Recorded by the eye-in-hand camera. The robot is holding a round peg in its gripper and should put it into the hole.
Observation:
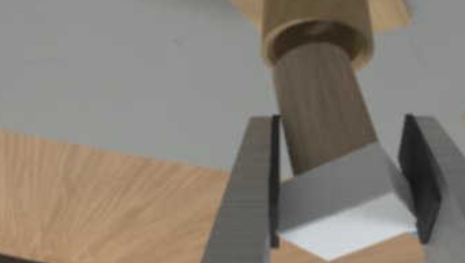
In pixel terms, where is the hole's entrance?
(317, 52)

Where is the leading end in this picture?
(311, 71)

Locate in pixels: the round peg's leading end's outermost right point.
(349, 64)

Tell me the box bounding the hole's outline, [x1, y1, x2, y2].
[273, 24, 362, 76]

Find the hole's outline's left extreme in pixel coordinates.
(273, 54)

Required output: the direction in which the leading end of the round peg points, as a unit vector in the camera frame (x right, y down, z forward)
[-0.18, -0.77, 0.61]

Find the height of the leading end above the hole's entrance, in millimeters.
4.2 mm

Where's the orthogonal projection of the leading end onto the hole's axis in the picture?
(318, 65)

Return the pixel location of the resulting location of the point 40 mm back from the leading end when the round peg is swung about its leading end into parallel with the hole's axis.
(315, 212)

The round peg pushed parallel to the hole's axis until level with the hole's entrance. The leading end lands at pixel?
(310, 59)

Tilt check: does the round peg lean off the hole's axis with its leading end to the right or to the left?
Left

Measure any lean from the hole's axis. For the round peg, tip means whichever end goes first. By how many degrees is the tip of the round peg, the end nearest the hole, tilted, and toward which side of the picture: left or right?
11° to the left

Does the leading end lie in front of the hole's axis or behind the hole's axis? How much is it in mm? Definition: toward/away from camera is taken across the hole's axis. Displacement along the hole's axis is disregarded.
Behind, 3.1 mm

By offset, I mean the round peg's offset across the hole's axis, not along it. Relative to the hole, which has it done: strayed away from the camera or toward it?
away

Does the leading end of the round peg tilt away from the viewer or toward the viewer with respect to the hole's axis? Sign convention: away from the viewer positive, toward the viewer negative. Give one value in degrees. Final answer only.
8

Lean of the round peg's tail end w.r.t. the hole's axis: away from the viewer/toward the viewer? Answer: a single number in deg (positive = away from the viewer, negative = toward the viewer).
-8

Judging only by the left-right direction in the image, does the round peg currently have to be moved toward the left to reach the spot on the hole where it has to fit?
No

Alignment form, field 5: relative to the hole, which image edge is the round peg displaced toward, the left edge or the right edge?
Left edge
